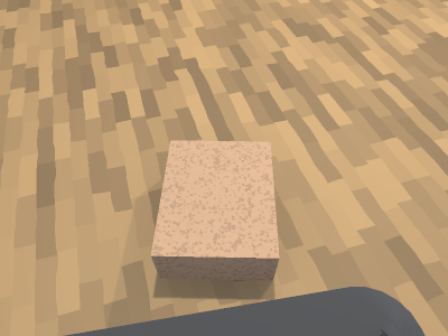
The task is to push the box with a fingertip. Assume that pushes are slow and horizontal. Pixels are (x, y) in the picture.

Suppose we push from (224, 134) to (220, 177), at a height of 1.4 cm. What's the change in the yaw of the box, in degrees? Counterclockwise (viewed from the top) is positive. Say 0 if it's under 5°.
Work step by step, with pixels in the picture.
In the picture, it goes mostly down.
The center of mass is at (218, 205).
The push's line passes through the center of mass.
Pushing down, through the center of mass, slides it with almost no turn.
Answer: 0
